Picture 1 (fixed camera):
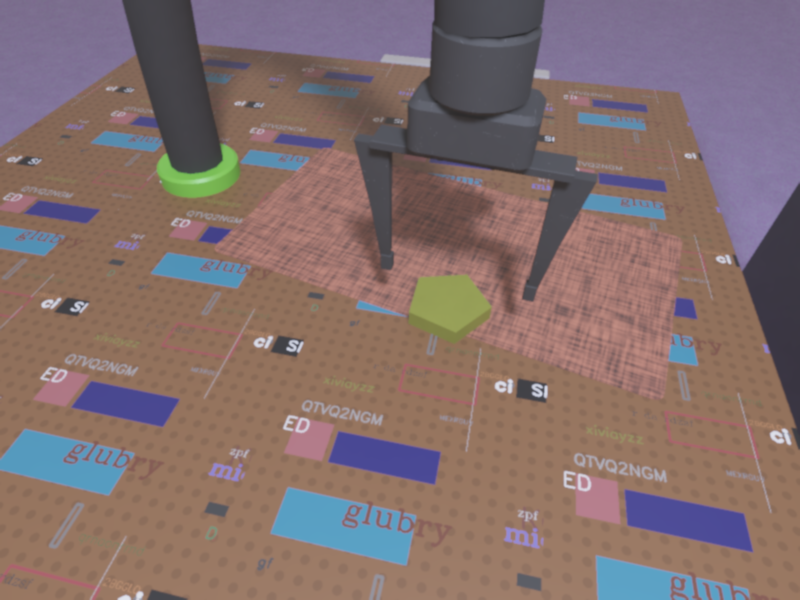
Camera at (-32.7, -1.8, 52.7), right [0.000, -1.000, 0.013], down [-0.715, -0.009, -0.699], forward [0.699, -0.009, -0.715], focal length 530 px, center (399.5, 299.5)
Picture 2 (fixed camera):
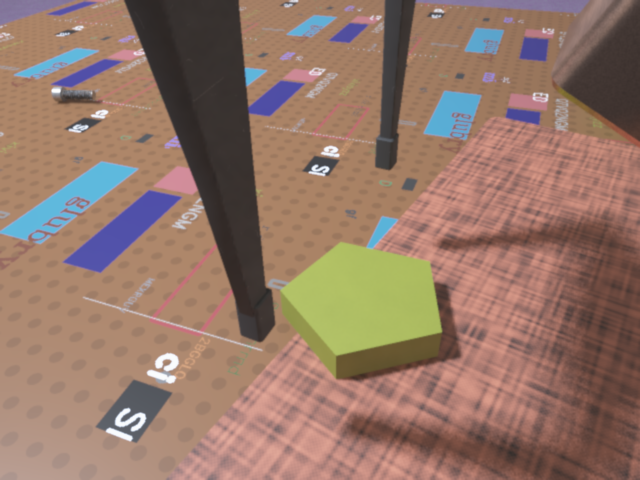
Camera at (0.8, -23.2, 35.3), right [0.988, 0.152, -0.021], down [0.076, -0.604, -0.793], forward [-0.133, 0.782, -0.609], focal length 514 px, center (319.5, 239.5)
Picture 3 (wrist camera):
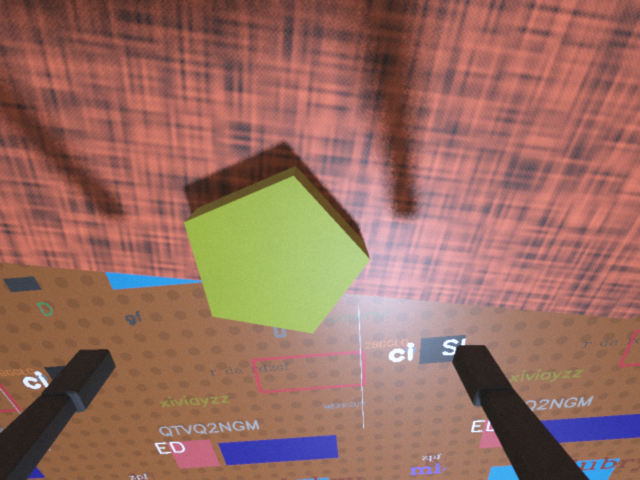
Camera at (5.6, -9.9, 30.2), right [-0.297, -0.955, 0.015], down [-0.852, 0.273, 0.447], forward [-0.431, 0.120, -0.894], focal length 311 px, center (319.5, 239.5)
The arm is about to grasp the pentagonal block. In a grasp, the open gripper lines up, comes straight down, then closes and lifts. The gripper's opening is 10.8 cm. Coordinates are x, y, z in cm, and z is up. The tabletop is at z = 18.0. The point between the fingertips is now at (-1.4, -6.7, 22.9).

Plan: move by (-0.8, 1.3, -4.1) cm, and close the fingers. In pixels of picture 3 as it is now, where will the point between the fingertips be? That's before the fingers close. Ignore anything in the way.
(272, 303)

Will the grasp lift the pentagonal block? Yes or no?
Yes

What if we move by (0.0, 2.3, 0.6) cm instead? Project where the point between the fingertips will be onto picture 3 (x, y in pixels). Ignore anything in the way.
(212, 387)

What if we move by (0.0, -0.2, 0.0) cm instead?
(290, 354)
